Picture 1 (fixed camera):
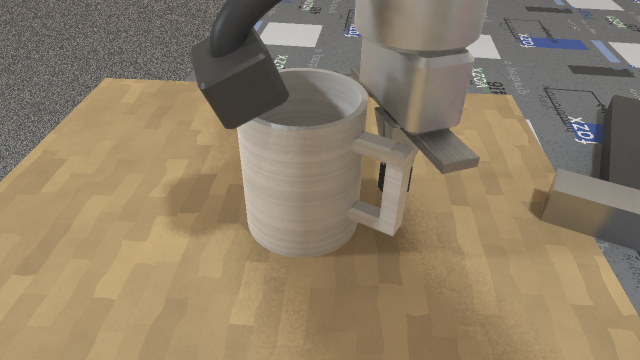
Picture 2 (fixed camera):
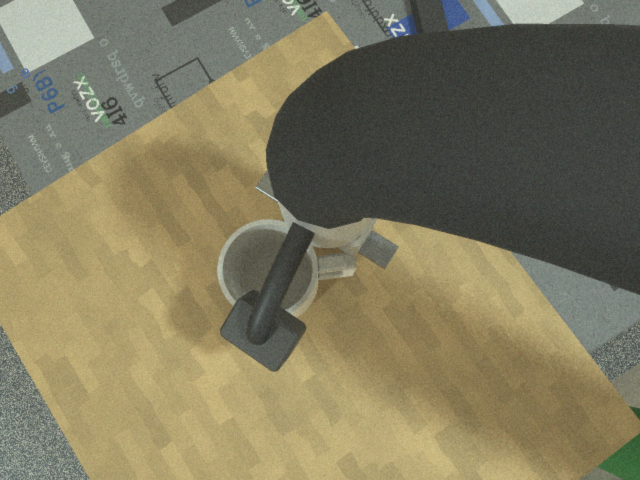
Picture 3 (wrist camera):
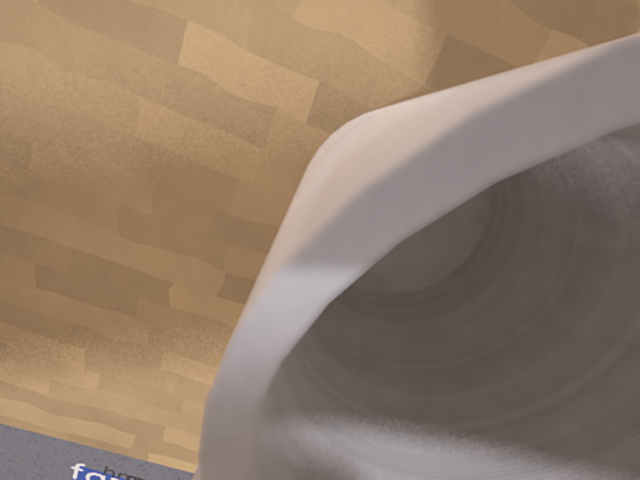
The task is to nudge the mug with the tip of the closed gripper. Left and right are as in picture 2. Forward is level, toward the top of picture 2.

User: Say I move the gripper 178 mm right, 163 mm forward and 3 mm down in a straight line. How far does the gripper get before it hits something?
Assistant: About 93 mm
